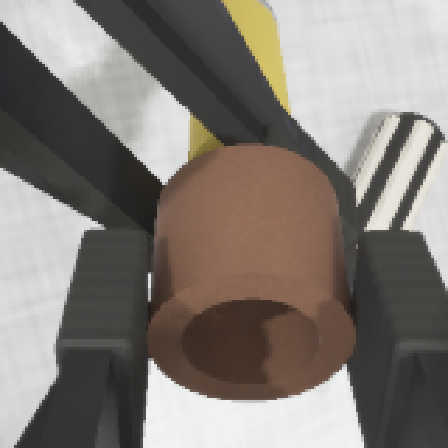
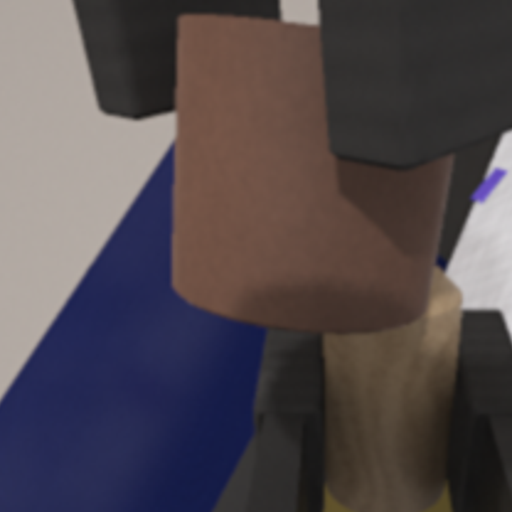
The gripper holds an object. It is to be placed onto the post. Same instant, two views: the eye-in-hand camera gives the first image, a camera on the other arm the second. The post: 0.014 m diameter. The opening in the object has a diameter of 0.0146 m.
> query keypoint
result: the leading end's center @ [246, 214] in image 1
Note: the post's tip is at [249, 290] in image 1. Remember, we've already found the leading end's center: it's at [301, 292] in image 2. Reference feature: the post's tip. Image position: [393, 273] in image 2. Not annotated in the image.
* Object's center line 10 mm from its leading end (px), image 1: [248, 275]
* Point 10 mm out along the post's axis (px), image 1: [252, 341]
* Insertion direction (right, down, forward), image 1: [0.02, -0.65, 0.76]
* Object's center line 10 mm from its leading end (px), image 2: [313, 172]
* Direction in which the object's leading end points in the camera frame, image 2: [-0.11, 0.91, 0.39]
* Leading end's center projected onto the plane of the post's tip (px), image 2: [301, 312]
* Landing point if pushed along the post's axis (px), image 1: [246, 206]
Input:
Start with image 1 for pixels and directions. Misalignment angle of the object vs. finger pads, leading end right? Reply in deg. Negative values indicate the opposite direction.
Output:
1
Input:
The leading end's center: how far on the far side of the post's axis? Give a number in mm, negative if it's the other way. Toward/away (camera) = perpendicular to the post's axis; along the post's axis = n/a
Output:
-13
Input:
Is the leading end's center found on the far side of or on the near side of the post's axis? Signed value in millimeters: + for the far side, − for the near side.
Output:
-13
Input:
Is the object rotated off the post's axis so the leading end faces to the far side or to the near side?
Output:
Near side
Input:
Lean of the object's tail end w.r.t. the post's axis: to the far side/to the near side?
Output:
Far side
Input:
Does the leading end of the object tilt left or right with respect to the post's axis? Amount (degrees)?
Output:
1° right
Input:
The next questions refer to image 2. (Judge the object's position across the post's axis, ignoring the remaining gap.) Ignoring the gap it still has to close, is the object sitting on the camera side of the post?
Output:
Yes
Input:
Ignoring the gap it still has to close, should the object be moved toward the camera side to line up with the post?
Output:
No
